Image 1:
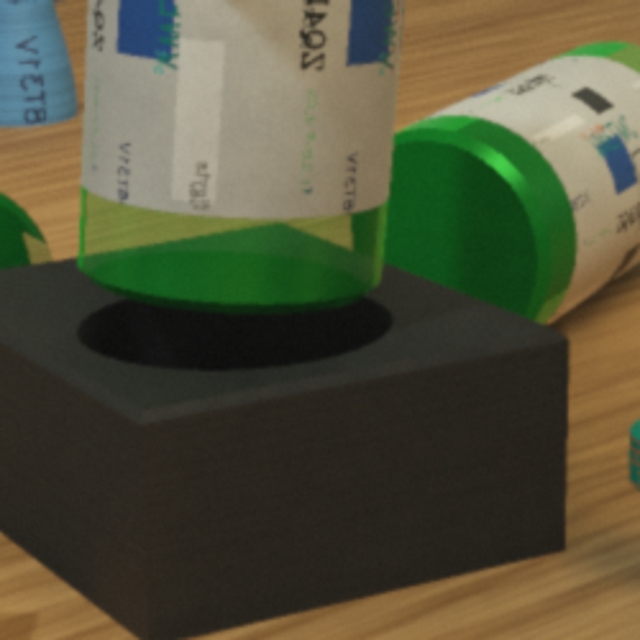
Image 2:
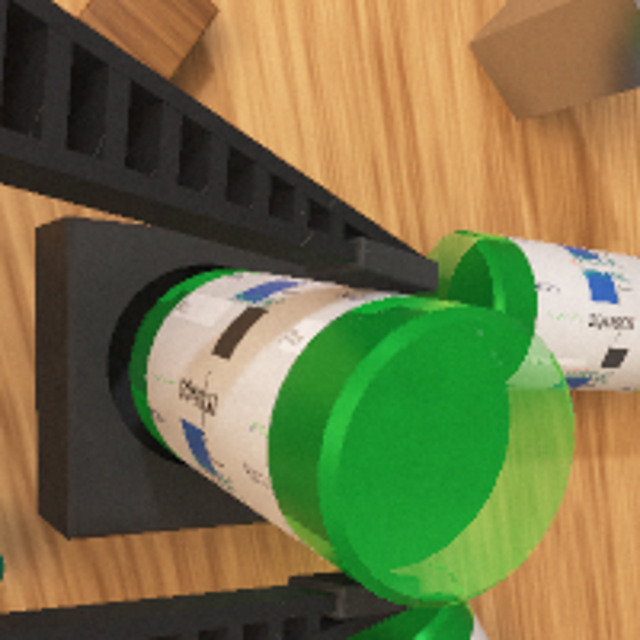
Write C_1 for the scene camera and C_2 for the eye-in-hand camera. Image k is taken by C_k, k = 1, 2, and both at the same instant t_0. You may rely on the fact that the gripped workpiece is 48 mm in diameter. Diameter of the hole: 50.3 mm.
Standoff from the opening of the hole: 0.68 cm
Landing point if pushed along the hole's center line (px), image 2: (219, 368)
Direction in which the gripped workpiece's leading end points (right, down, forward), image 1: [-0.03, 0.94, 0.35]
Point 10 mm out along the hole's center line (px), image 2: (228, 370)
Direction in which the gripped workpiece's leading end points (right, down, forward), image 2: [-0.57, -0.21, 0.79]
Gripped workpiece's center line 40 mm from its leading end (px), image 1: (244, 24)
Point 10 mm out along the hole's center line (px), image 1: (232, 262)
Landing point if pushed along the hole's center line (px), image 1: (229, 321)
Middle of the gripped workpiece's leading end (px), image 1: (228, 280)
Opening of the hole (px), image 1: (233, 323)

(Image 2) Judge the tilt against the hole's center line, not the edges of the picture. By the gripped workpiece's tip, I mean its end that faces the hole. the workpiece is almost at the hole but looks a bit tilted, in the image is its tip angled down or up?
its tip is angled up.
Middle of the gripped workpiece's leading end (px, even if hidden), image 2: (229, 369)
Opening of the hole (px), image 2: (213, 368)

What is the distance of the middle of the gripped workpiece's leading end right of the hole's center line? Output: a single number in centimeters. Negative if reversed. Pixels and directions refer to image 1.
-0.07

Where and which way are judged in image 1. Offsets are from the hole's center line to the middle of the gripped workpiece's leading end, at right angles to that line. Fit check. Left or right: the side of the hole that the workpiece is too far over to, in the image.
Left

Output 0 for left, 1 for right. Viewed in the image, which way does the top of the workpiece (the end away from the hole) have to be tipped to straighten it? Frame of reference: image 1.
0

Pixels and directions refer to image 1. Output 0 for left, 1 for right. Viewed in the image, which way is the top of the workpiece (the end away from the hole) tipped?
1
